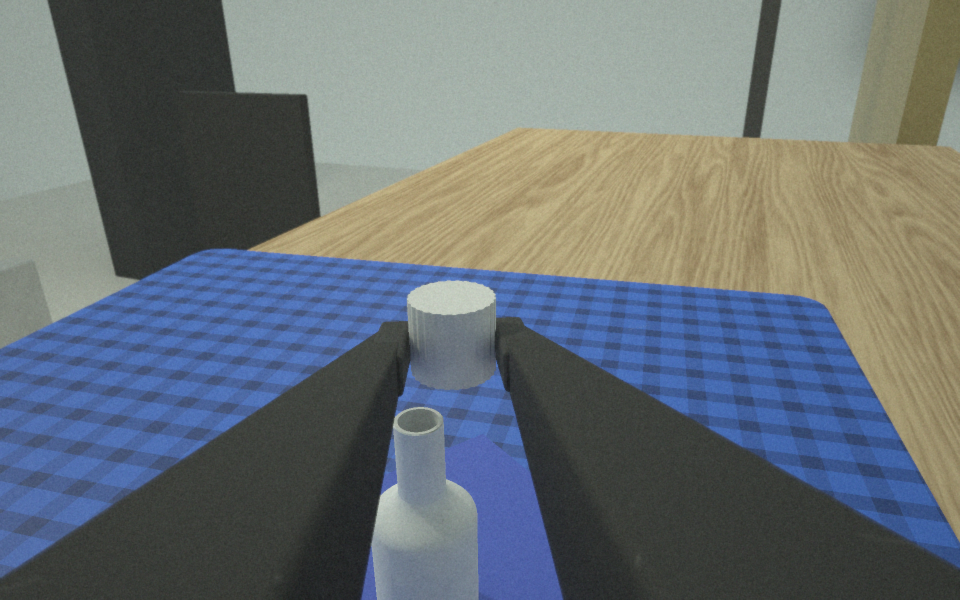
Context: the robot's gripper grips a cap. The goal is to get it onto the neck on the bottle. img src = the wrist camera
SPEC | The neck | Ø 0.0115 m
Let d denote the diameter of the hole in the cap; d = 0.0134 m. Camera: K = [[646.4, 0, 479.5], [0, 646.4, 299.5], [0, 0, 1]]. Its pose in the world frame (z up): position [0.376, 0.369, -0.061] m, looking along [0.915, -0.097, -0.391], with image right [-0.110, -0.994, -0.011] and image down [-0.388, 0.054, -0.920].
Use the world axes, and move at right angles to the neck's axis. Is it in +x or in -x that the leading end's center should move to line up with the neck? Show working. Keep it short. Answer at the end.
Move right ≈ -8.5 mm, along [-0.02, -1.00, 0.00]
Move away from the camera ≈ -2.0 mm, along [1.00, -0.02, 0.00]
x: -8.5 × -0.02 + -2.0 × 1.0 = -1.8 mm
=> -x
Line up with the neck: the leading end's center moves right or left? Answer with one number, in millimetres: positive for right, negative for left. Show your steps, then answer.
Leading end at [453, 368], neck at [418, 420]
Gap along the axis ≈ 11.9 mm
Pushed straight on, it lands at [455, 413]
Its miss has a component of 37.1 px right
Scale that way ≈ 4.37 px/mm
Offset = 37.1 / 4.37 = 8.5 mm
=> -8.5
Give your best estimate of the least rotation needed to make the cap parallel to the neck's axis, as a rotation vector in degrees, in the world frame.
[0, 0, 0]
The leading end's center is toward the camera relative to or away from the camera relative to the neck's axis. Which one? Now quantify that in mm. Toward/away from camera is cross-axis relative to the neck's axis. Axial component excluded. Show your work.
Leading end at [453, 368], neck at [418, 420]
Gap along the axis ≈ 11.9 mm
Pushed straight on, it lands at [455, 413]
Its miss has a component of 4.7 px away from the camera
Scale that way ≈ 2.42 px/mm
Offset = 4.7 / 2.42 = 1.9 mm
=> Away, 1.9 mm
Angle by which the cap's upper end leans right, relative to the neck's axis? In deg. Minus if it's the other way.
0
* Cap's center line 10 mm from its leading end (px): [452, 327]
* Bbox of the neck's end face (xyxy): [392, 406, 443, 435]
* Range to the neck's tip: 15.0 cm
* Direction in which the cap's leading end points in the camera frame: [0.01, 0.92, 0.39]
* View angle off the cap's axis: 61°
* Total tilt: 0°
